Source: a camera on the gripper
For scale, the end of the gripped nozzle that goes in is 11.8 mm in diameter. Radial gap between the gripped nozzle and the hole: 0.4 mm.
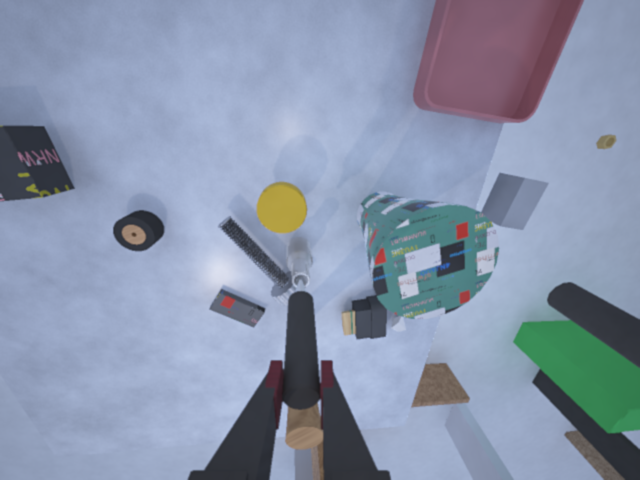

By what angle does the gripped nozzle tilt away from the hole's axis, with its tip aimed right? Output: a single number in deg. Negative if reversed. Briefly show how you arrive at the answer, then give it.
Tip at (300, 280)
50 mm back along its center line: (301, 326)
If it were straight, that would be at (303, 325)
The difference has a component of 2.9 px left
At about 1.62 px/mm, that's 2.9 / 1.62 = 1.8 mm
Its back end leans asin(1.8 / 50) = 2° that way, so its tip points right
Final answer: 2
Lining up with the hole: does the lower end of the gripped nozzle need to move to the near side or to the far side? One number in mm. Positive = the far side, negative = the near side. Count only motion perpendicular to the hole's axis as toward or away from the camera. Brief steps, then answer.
Tip at (300, 280), hole at (301, 280)
Gap along the axis ≈ 11.7 mm
Pushed straight in, it lands at (300, 272)
Its miss has a component of 7.8 px to the near side
Scale that way ≈ 0.99 px/mm
Offset = 7.8 / 0.99 = 7.9 mm
Final answer: 7.9
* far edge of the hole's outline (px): (301, 286)
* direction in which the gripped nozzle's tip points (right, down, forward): [-0.08, -0.43, 0.90]
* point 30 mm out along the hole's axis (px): (302, 303)
